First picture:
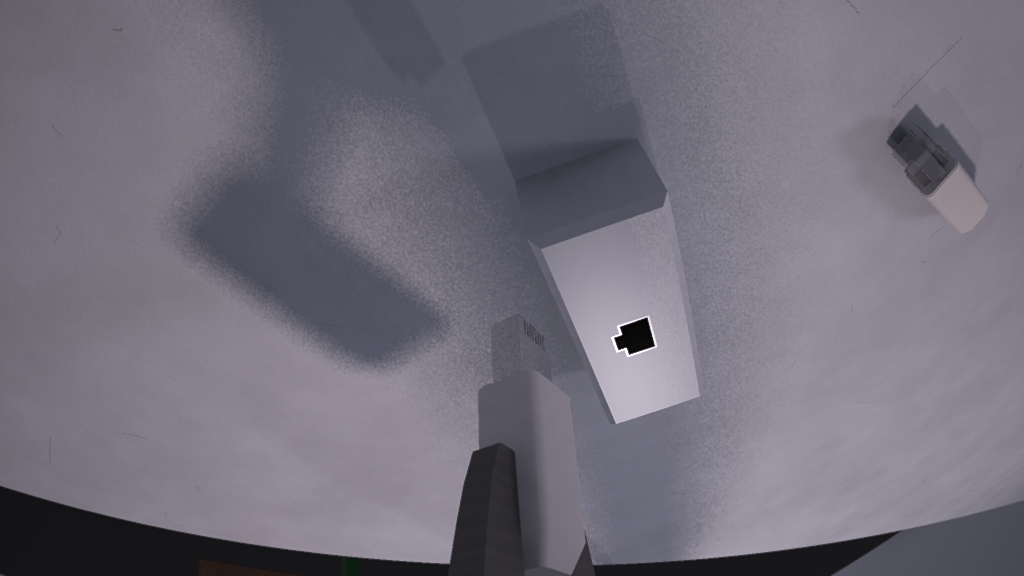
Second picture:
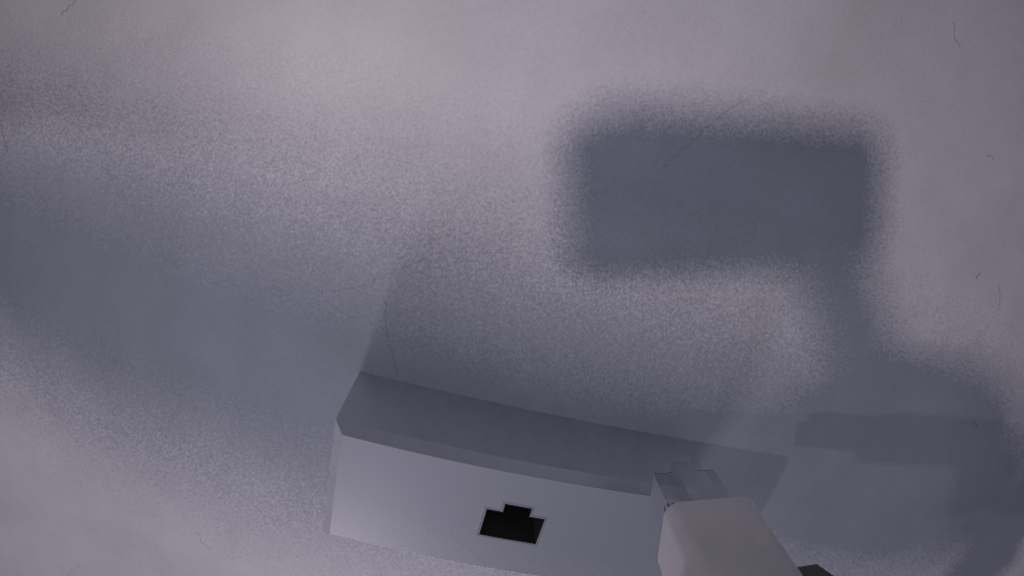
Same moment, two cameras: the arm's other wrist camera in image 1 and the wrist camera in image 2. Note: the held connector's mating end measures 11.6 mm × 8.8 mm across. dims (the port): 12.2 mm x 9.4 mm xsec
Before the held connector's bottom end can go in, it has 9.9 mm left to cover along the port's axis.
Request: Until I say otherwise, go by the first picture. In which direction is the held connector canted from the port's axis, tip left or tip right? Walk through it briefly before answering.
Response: Tip at (520,332)
30 mm back along its center line: (529,464)
If it were straight, that would be at (541,457)
The difference has a component of 14.2 px left
At about 5.58 px/mm, that's 14.2 / 5.58 = 2.5 mm
Its back end leans asin(2.5 / 30) = 5° that way, so its tip points right
Final answer: Right
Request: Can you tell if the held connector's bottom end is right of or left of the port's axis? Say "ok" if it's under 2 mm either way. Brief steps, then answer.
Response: Tip at (520,332), port at (637,336)
Gap along the axis ≈ 9.9 mm
Pushed straight in, it lands at (514,299)
Its miss has a component of 109.4 px left
Scale that way ≈ 4.28 px/mm
Offset = 109.4 / 4.28 = 25.6 mm
Final answer: Left
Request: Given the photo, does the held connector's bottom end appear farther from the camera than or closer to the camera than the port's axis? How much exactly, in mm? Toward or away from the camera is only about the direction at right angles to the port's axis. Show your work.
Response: The first picture: tip at (520,332), port at (637,336)
The second picture: tip at (681,486), port at (511,527)
Let g be the gap along the axis, d the offset away from the first picture's camera, and s the offset to the right in the first picture
s ≈ -25.6 mm
In the first picture it looks -8.8 mm out along the axis: 0.79 g + 0.61 d + 0.07 s = -8.8
In the second picture it looks 31.5 mm across the axis (right is positive): -0.94 d - 0.35 s = 31.5
Solving: g = 9.6 mm, d = -24.0 mm
Final answer: Closer, 24.0 mm
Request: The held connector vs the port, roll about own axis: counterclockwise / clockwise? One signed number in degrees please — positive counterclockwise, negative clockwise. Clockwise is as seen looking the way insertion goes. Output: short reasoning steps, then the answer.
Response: Across its tip, its midline runs from (502,340) to (537,324)
Matched to the port, that would run from (500,337) to (540,327)
So it's rolled about 15° counterclockwise
Final answer: 15
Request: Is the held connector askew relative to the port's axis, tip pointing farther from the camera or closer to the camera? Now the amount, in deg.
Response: Closer, 3°
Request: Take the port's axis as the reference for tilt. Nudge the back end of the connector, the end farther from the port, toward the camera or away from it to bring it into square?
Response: Toward the camera
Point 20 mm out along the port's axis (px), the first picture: (659,401)
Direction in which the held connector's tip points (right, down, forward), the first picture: [-0.05, -0.74, 0.67]
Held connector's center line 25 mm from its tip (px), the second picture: (723,568)
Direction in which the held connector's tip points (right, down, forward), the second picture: [0.00, -0.20, 0.98]
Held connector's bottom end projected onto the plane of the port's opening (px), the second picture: (668,457)
